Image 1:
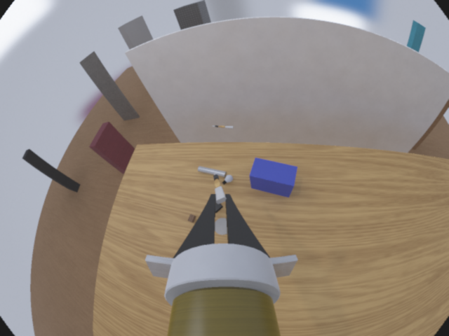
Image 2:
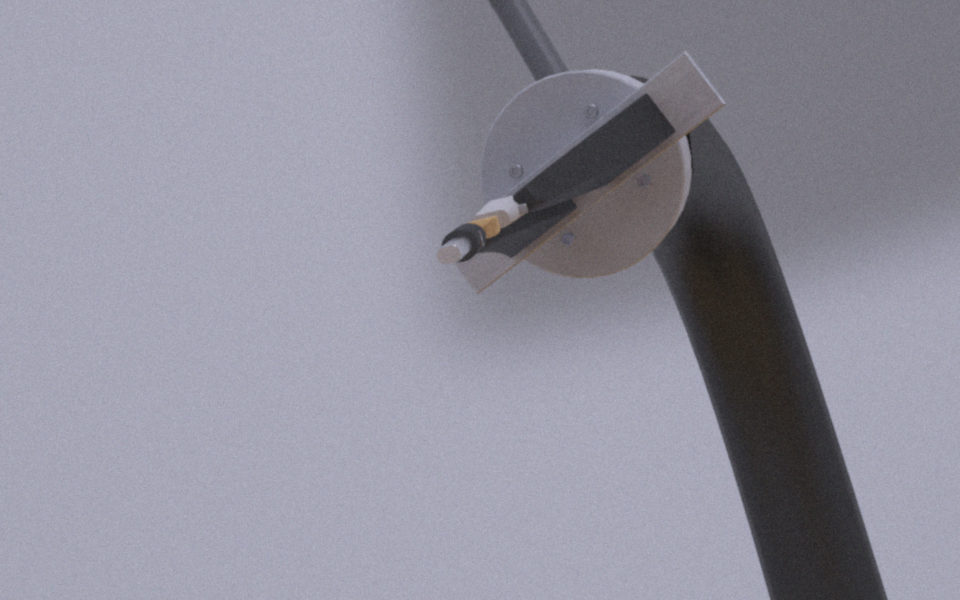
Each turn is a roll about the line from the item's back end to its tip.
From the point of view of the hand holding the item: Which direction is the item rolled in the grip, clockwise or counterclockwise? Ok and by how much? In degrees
Counterclockwise, 24°
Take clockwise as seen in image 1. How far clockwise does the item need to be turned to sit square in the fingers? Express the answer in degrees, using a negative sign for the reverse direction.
+24
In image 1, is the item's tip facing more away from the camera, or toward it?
Away
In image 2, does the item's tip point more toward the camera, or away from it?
Toward
